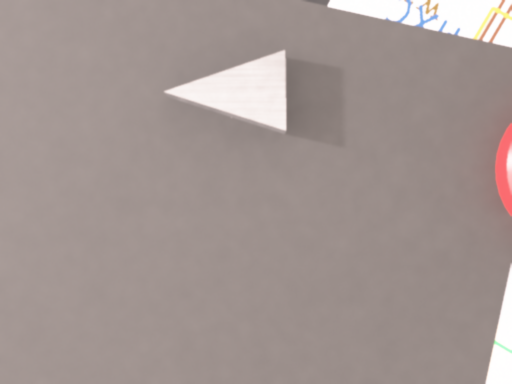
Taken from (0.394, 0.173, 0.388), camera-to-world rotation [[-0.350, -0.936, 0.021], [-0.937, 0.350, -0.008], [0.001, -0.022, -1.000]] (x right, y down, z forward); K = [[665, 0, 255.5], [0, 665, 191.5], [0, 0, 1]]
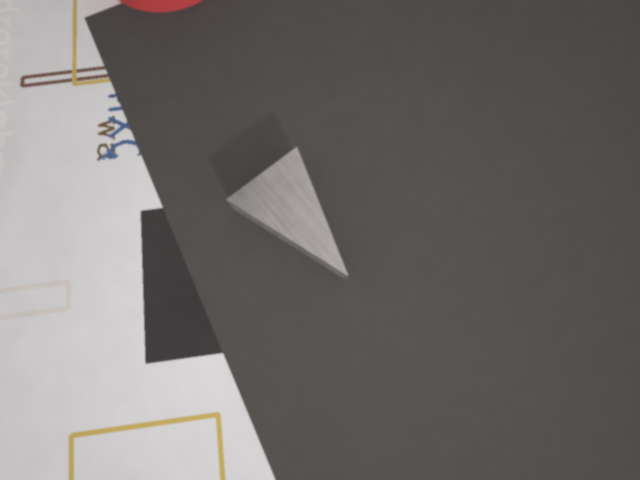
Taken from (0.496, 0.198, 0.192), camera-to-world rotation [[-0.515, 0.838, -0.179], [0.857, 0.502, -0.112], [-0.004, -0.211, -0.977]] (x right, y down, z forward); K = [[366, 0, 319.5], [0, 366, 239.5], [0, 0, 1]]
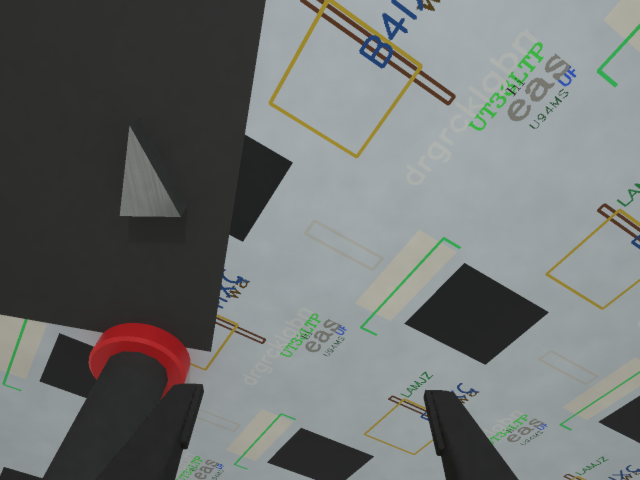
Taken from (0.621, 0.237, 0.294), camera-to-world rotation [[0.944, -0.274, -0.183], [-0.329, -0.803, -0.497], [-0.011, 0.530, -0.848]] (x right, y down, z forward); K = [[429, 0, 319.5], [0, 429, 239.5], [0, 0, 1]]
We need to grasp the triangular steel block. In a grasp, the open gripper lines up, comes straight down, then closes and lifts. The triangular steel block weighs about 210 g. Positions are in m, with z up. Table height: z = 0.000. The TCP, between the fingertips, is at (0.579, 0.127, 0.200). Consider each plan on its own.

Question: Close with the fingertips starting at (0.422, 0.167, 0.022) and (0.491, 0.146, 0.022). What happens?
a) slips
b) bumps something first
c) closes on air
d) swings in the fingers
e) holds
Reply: c

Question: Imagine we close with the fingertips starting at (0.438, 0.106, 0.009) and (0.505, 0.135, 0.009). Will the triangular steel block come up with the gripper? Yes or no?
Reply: No

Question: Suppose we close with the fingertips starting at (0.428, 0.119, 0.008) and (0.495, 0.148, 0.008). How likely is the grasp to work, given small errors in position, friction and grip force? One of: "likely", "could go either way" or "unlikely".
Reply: could go either way

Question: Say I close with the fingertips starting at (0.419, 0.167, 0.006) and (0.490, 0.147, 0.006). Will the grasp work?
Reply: Yes.

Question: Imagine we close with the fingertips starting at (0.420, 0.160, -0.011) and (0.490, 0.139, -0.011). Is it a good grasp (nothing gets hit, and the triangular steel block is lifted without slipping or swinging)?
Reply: No.
